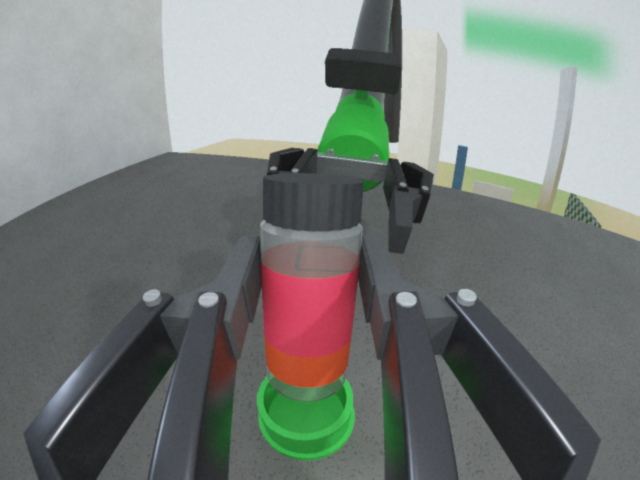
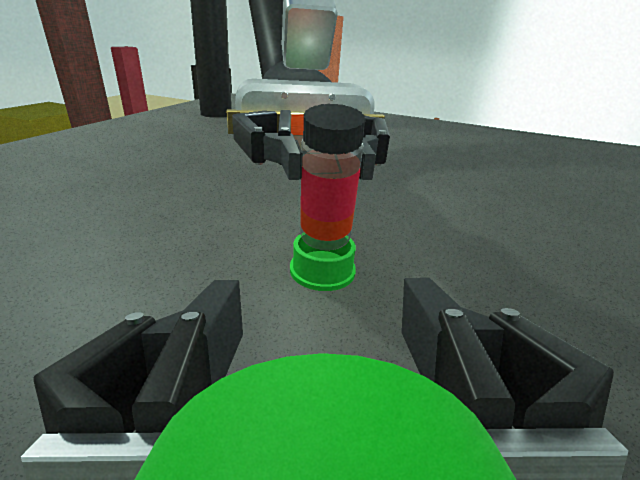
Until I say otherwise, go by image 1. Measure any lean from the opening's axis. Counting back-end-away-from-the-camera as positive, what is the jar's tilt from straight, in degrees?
11 degrees
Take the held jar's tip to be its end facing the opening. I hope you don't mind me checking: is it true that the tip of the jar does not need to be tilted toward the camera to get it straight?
Yes
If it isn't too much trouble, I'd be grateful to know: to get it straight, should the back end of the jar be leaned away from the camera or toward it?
Toward
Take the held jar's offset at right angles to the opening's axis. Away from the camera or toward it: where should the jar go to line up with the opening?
Toward it
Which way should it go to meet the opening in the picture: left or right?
Left
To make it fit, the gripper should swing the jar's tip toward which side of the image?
Right
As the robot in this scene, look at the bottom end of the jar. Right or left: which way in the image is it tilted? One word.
left
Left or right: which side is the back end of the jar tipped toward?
Right
